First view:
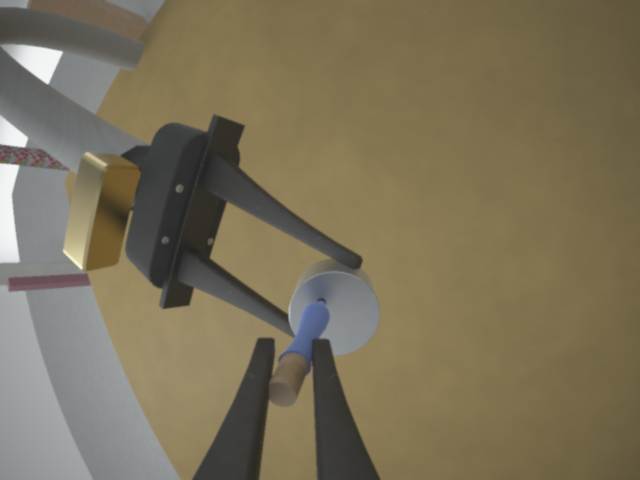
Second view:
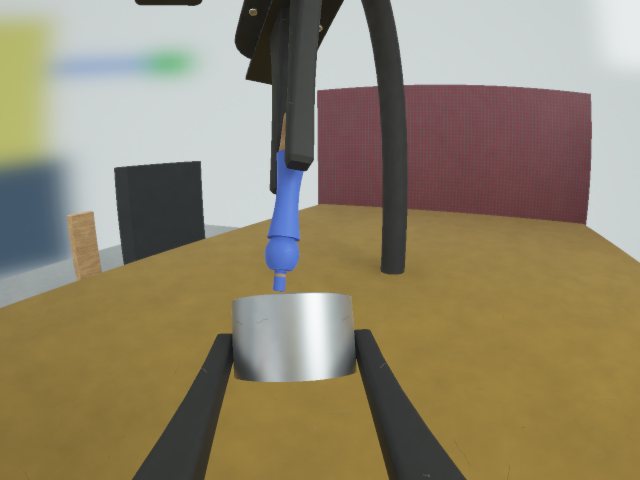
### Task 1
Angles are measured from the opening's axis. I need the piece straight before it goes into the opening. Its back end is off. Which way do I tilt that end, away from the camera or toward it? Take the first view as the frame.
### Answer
Toward the camera.

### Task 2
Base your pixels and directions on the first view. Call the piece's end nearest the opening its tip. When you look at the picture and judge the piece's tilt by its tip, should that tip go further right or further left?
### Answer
The tip should go further left.
